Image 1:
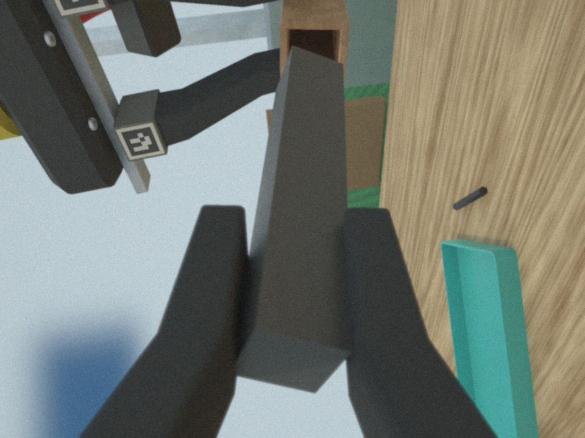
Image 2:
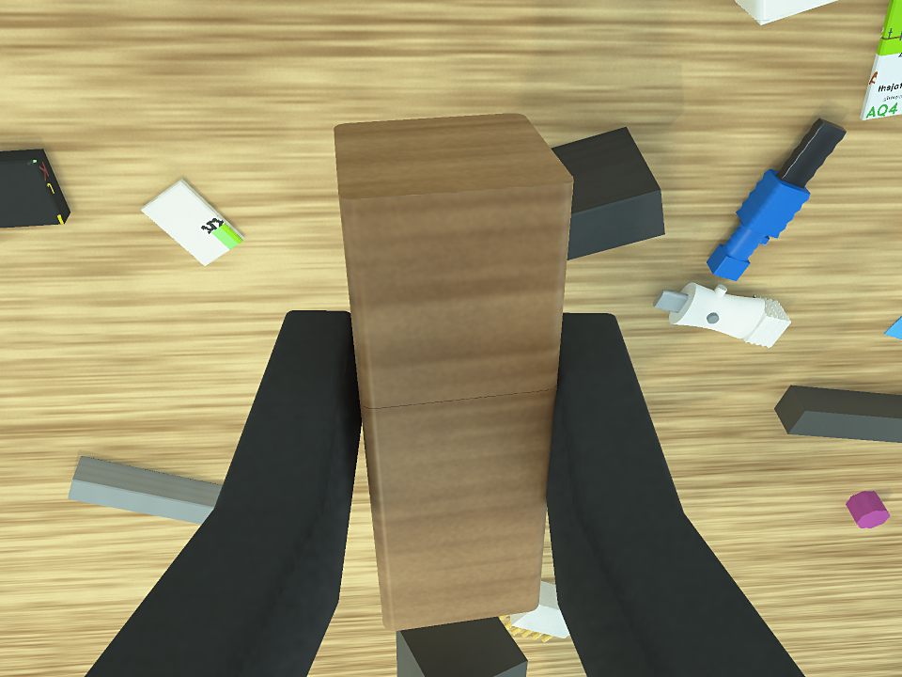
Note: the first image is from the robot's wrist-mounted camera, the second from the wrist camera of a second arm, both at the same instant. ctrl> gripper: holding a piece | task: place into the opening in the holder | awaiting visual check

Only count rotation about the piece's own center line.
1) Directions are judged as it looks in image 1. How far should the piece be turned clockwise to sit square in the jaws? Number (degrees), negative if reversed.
-18.9
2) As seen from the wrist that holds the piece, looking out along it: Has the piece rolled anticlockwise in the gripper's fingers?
no
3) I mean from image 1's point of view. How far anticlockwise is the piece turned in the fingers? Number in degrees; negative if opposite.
-18.9
